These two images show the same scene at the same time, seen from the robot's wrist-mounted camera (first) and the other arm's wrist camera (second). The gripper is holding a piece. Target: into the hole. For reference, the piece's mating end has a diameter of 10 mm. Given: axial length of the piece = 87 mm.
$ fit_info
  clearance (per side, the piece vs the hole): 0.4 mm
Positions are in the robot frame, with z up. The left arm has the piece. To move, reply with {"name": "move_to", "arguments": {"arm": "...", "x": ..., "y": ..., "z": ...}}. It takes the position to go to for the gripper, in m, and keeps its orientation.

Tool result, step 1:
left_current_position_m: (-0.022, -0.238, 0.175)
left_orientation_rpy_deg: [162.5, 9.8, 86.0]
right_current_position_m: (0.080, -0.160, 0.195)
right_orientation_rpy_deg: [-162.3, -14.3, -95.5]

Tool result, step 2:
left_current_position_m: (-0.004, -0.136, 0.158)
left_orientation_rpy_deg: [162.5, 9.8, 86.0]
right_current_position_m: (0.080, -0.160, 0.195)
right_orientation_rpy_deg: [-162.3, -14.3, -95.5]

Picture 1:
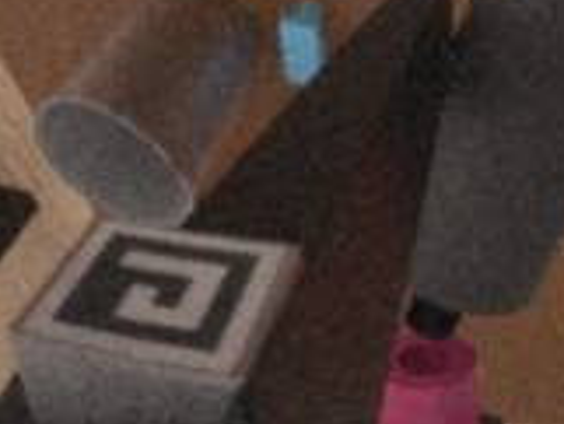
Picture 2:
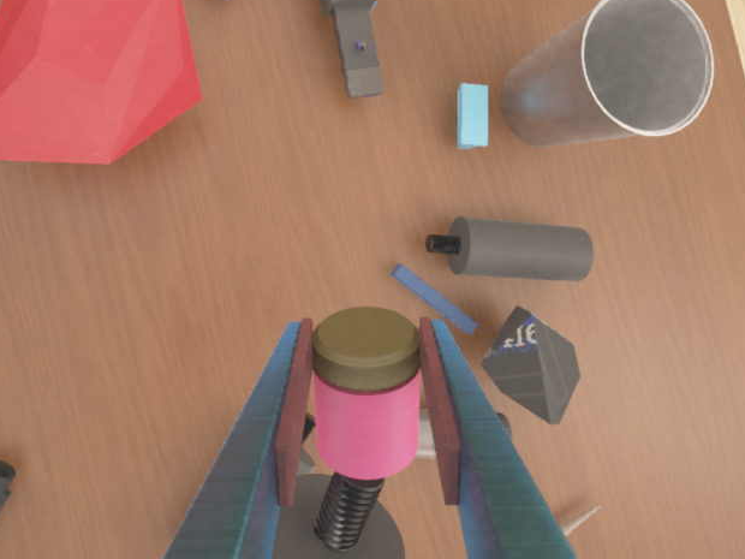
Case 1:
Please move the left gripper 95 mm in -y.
{"name": "move_to", "arguments": {"arm": "left", "x": -0.004, "y": -0.231, "z": 0.158}}
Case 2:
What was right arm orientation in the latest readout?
[-162.3, -14.3, -95.5]
